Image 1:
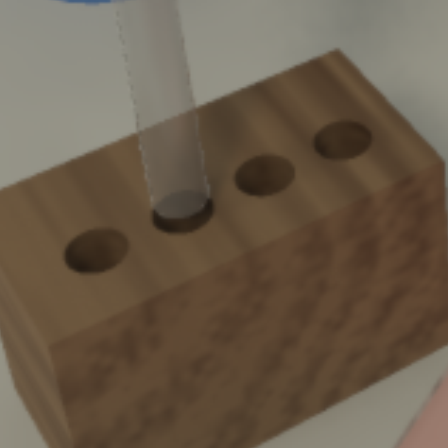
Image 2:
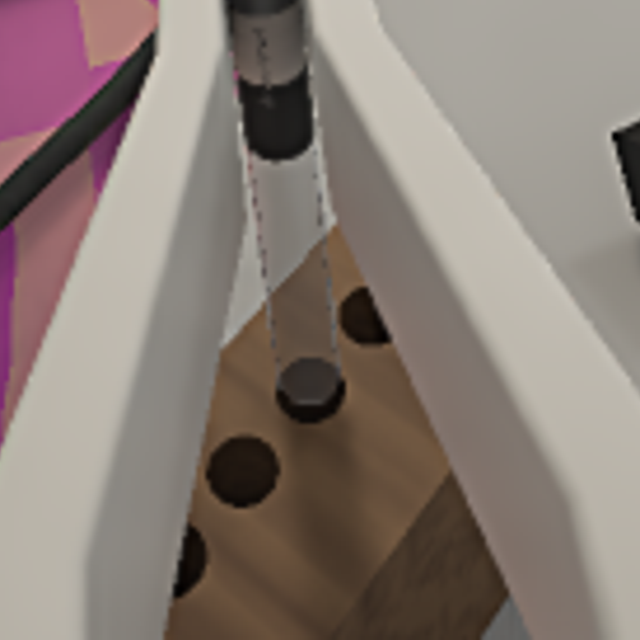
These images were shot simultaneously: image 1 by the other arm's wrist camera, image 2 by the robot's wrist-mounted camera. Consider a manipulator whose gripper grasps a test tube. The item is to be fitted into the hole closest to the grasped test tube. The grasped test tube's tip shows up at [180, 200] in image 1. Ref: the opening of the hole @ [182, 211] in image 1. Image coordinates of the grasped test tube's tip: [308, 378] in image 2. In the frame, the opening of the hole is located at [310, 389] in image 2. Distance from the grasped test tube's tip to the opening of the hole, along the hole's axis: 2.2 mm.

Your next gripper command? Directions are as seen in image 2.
It's lined up and straight, so guide it straight in.
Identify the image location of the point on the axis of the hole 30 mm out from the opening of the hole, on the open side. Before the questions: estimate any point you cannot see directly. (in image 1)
[153, 48]
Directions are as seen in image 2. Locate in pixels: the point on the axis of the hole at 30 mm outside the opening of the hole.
[289, 220]
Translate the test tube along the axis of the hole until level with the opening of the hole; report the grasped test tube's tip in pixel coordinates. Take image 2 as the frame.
[310, 389]
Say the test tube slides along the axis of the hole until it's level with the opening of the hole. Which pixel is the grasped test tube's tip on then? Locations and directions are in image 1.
[182, 211]
